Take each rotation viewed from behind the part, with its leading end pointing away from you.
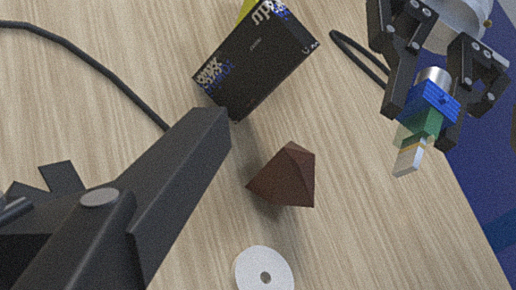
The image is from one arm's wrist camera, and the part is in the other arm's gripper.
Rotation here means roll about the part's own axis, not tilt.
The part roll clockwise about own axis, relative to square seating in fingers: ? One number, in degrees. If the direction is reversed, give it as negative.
-10.4
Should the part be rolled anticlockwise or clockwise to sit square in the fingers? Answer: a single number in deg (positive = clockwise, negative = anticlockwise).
10.4
